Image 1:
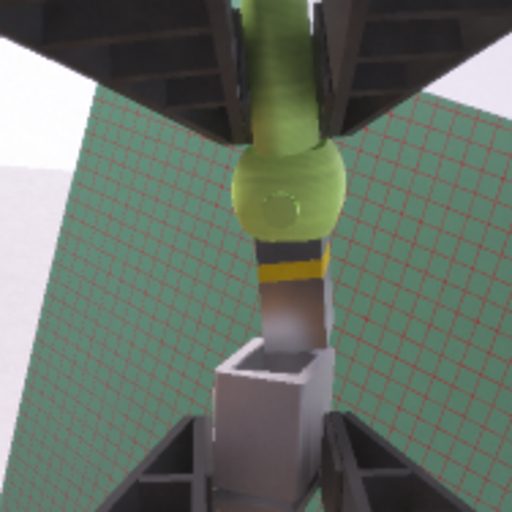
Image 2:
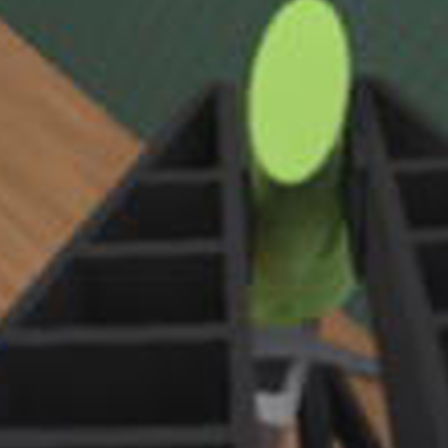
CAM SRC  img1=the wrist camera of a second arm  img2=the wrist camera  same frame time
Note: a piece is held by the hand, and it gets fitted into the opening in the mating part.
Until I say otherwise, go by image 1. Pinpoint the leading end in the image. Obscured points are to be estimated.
(301, 337)

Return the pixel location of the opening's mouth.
(278, 359)

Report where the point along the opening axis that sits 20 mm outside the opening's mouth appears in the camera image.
(284, 228)

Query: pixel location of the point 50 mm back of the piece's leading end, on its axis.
(275, 9)

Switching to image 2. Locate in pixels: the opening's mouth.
(257, 347)

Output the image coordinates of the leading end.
(286, 313)

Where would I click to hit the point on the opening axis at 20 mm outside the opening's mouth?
(279, 269)

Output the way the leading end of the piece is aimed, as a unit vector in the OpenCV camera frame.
[0.03, 0.63, 0.77]

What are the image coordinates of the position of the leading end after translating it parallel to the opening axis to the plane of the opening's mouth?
(283, 322)

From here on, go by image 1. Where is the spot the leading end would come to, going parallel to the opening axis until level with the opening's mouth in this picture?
(300, 352)

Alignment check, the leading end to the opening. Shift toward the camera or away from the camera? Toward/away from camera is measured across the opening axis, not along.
Toward

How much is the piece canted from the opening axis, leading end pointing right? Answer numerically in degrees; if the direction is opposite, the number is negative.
7

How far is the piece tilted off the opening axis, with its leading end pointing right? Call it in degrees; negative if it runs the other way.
7

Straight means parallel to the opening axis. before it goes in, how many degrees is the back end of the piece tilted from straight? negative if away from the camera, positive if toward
+5°

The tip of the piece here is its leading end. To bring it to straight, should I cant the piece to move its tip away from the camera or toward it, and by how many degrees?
Tip toward the camera, 5°

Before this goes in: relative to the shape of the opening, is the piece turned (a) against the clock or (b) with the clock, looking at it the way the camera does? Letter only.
a
